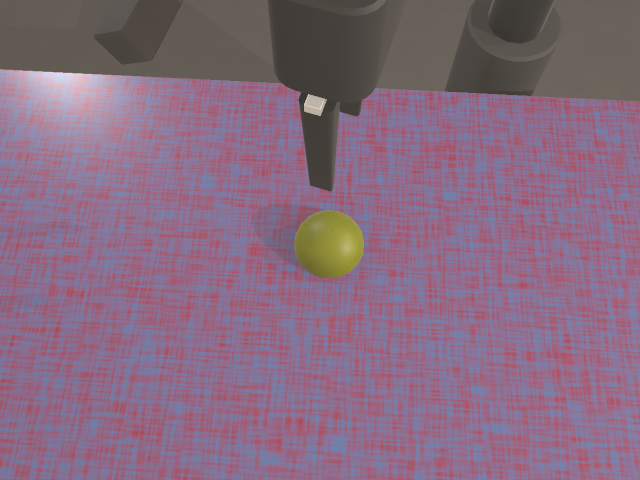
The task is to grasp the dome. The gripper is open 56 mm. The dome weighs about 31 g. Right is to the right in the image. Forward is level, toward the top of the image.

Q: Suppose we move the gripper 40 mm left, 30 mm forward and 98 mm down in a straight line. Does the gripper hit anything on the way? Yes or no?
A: No
